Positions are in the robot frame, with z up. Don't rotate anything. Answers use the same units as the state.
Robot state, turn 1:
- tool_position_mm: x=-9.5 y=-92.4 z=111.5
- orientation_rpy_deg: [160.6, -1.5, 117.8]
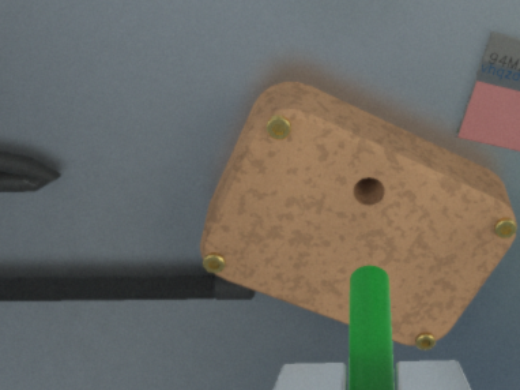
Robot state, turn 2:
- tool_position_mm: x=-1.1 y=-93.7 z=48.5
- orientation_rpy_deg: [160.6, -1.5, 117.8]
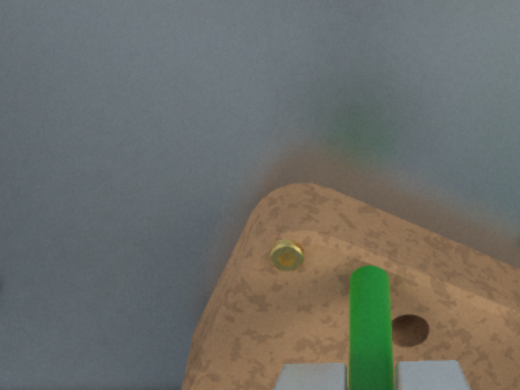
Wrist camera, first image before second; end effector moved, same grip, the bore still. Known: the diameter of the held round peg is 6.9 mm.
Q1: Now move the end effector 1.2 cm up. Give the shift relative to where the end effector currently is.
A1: x=0.0 y=0.0 z=12.0
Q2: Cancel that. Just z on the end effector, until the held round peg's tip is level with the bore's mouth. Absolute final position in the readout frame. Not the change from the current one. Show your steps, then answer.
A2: Now at x=-1.1 y=-93.7 z=48.5
Move by x=0.0 y=0.0 z=-0.3
x: -1.1 + 0.0 = -1.1
y: -93.7 + 0.0 = -93.7
z: 48.5 - 0.3 = 48.2
So: x=-1.1 y=-93.7 z=48.2
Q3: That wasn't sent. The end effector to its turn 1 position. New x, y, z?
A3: x=-9.5 y=-92.4 z=111.5
